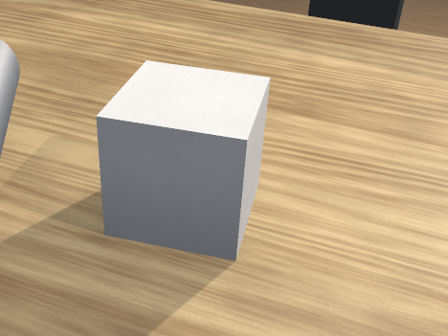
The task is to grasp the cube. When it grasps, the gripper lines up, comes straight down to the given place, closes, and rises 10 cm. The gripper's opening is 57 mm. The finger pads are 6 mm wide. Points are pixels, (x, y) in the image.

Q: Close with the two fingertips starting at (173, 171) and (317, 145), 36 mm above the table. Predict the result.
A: A finger hits the cube on the way in.
